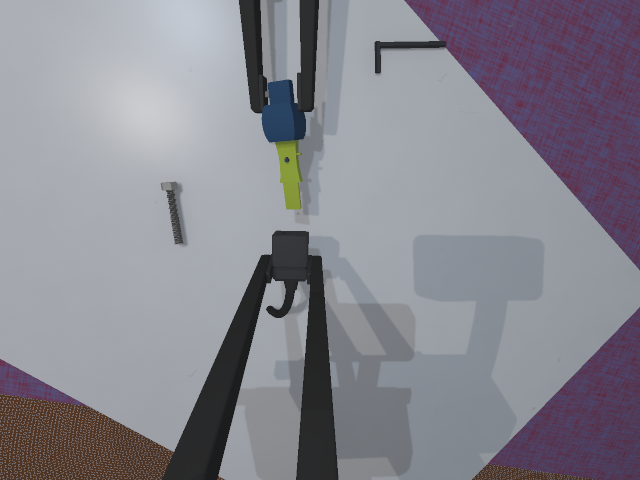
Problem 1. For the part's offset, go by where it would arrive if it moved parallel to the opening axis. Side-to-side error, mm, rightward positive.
2.0 mm

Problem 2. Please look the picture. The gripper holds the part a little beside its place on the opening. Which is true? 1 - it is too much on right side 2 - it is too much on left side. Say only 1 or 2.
1

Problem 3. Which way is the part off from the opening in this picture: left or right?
right

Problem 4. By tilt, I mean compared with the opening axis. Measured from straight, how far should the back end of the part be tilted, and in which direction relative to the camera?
5.9°, away from the camera

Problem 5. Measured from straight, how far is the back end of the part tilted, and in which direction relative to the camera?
5.9°, toward the camera

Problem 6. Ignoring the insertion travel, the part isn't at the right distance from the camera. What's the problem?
It's too far from the camera.

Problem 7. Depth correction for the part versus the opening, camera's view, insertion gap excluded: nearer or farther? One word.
nearer

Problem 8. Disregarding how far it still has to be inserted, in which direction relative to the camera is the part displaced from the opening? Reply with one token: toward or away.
away

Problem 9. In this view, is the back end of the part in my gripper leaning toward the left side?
Yes

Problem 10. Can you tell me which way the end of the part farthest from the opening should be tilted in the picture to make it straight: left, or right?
Right

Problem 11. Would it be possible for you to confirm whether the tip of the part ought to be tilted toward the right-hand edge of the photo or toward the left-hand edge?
It ought to be tilted toward the left-hand edge.
